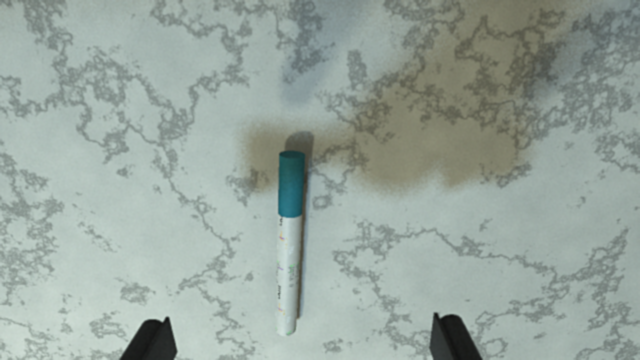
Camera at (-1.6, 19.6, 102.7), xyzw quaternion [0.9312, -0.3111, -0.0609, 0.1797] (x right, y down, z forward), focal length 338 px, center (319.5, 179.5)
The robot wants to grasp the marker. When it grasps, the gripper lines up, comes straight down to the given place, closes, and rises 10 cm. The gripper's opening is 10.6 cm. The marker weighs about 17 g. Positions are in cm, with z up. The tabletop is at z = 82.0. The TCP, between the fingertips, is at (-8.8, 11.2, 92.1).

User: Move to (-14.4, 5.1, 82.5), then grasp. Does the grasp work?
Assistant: Yes.
